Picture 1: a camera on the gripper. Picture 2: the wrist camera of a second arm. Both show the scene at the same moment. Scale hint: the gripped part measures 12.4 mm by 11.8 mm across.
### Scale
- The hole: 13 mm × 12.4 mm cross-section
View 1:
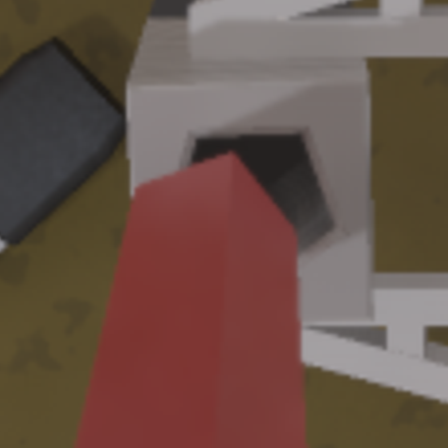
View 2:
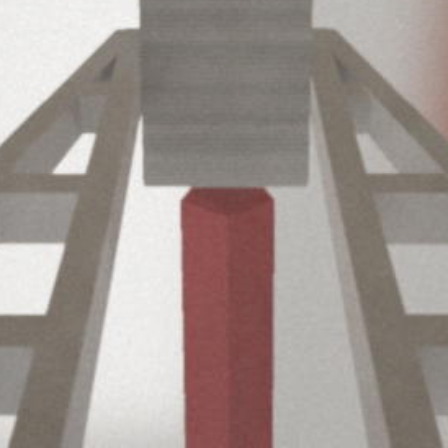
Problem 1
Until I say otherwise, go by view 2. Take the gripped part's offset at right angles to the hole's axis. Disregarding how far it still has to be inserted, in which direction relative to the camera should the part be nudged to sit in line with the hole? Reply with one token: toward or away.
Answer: toward
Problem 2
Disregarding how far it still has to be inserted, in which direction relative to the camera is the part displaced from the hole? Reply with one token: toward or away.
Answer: away
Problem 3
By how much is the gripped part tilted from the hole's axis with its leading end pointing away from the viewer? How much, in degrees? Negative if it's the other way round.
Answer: 0
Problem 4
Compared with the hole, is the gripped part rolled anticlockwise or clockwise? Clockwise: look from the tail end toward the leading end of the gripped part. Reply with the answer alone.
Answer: anticlockwise
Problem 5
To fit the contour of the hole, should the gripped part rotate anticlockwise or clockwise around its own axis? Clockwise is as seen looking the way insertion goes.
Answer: clockwise
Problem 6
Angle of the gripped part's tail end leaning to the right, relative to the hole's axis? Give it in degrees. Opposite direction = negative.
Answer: 0
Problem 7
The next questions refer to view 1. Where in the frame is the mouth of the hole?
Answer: (251,206)
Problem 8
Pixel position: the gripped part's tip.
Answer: (208,230)
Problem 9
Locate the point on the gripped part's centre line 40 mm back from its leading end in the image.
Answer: (191,413)
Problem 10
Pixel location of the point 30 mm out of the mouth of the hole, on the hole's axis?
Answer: (247,321)
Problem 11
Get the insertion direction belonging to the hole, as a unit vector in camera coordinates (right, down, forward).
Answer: [0.04, -0.30, 0.95]
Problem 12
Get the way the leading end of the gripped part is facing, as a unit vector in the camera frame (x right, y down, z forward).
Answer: [0.04, -0.30, 0.95]
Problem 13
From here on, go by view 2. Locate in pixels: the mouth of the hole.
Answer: (225,154)
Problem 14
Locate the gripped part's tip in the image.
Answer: (227,186)
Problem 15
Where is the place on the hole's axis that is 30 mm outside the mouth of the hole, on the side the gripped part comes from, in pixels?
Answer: (225,359)
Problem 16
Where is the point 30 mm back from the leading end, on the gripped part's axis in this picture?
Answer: (228,382)
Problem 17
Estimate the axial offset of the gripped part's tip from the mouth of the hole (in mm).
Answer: 6.0 mm
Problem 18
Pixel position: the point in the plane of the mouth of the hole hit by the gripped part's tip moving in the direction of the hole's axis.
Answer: (227,144)
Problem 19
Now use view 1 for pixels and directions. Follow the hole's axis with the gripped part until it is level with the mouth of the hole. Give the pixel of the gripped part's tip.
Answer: (210,210)
